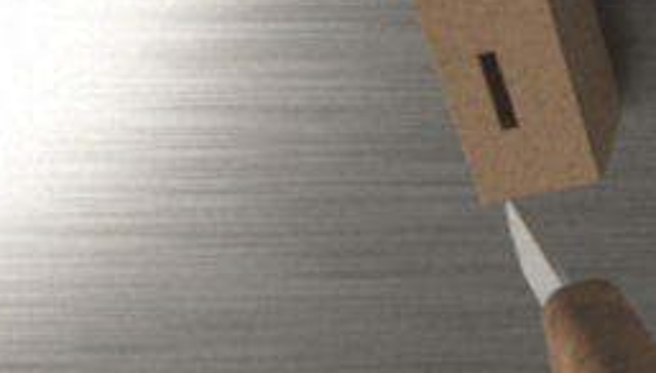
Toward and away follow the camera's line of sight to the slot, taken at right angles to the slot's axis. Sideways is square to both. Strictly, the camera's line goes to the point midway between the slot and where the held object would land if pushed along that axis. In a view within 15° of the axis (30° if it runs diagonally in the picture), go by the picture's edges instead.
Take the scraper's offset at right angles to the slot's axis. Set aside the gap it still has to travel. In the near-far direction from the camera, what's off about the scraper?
It's too far from the camera.
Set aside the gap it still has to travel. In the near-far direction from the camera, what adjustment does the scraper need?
Move it nearer the camera.
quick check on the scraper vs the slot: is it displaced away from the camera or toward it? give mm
away from the camera, 10 mm
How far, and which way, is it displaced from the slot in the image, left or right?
10 mm right
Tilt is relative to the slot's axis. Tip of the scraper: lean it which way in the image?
Right
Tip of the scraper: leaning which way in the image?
Left
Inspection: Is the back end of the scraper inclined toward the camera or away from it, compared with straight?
The back end is inclined 14° toward the camera.
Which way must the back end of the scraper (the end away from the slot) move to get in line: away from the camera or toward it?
Away from the camera
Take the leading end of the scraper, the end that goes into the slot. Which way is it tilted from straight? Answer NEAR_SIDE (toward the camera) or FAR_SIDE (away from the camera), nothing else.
FAR_SIDE
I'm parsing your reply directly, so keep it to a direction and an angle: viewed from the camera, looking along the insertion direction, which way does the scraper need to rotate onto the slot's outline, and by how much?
counterclockwise 6°
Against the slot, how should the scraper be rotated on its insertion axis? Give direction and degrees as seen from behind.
Anticlockwise 6°
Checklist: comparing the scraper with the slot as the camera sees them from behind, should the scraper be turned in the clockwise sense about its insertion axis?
No
